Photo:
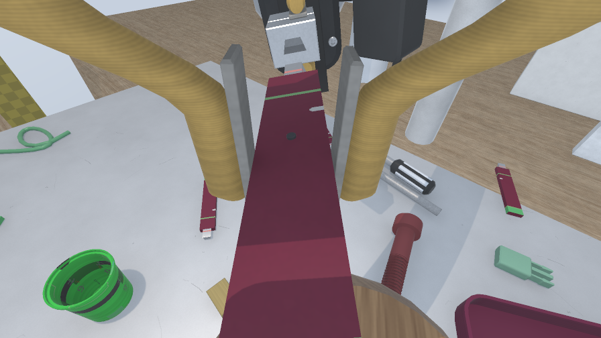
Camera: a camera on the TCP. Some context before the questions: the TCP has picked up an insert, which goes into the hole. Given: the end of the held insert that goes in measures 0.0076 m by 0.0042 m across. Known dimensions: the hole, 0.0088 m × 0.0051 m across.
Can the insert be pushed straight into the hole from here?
Yes. It's lined up and straight, so slide it straight in.
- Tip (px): (294,69)
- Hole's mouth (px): (293,45)
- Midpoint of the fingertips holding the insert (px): (292,191)
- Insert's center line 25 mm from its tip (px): (294,110)
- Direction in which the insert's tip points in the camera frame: [-0.01, -0.67, 0.74]
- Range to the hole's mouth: 10.7 cm
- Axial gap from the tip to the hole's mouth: 0.024 m
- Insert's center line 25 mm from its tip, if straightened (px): (294,110)
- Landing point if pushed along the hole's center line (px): (294,46)
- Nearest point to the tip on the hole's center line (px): (293,69)
